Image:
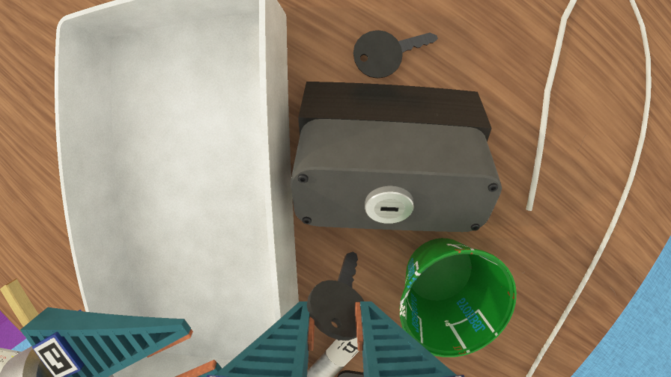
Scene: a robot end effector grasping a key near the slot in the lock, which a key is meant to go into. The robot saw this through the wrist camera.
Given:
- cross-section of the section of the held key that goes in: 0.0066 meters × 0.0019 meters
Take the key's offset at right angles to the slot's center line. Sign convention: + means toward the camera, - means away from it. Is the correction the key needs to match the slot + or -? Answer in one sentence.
The correction is +.
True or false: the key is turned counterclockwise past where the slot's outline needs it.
False
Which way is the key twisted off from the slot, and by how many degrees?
Clockwise, 26°
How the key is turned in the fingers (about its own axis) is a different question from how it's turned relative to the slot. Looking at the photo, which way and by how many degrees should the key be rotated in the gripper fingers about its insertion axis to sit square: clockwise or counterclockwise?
counterclockwise, 28°
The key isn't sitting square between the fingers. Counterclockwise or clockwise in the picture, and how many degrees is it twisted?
Clockwise, 28°
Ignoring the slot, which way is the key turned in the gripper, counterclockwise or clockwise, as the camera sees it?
It's turned clockwise in the gripper.
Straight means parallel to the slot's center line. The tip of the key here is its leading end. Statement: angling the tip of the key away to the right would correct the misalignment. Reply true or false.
false
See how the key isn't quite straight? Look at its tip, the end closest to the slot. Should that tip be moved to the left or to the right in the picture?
Left
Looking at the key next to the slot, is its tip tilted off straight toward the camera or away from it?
Its tip is tilted off away from the camera.
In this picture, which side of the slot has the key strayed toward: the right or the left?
It has strayed toward the left.
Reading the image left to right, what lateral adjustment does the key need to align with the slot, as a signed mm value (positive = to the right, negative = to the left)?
+15.1 mm
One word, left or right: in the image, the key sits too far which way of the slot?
left
